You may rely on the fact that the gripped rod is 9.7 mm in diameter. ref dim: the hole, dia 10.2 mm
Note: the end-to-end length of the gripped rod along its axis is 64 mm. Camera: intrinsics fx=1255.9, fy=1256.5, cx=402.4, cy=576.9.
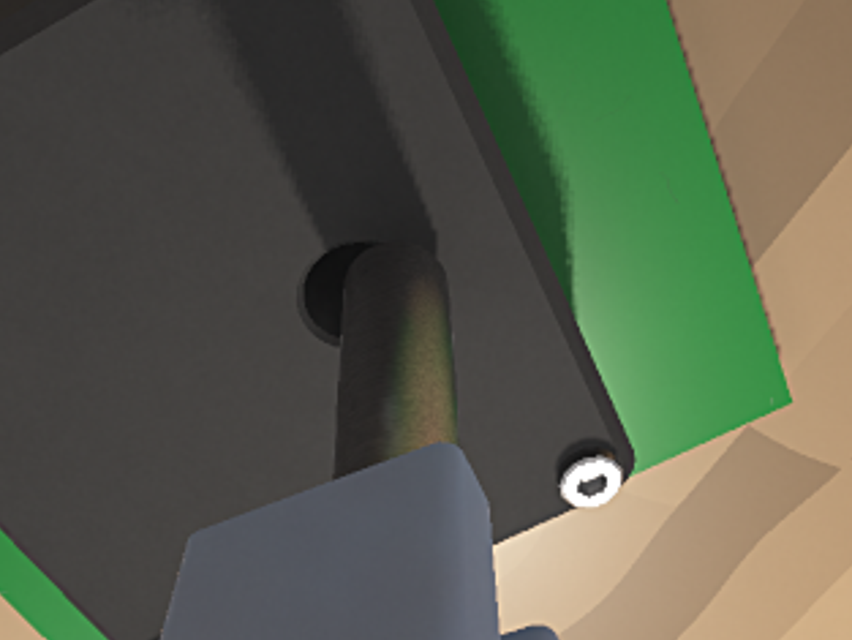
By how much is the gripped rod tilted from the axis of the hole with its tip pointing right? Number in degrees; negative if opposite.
7
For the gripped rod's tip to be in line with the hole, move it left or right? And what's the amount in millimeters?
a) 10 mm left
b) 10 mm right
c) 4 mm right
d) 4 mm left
d
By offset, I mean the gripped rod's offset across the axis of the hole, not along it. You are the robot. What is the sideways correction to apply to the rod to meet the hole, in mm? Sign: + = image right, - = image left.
-4 mm
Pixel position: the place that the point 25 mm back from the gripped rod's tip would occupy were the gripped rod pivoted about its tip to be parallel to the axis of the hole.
(440, 444)
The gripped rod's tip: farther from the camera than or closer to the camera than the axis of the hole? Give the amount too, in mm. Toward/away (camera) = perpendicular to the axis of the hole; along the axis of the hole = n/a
Closer, 1 mm
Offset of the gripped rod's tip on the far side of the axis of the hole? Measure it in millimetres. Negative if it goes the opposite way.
-1
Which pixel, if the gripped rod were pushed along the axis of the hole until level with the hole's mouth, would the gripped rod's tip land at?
(393, 277)
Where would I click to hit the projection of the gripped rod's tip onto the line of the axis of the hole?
(359, 305)
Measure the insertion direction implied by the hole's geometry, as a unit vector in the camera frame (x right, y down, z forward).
[-0.14, -0.66, 0.74]
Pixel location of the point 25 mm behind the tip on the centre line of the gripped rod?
(397, 442)
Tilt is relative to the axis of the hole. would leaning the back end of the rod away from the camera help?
yes
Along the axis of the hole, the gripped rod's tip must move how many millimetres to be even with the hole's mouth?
2 mm
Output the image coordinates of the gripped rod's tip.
(396, 286)
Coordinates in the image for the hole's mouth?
(357, 296)
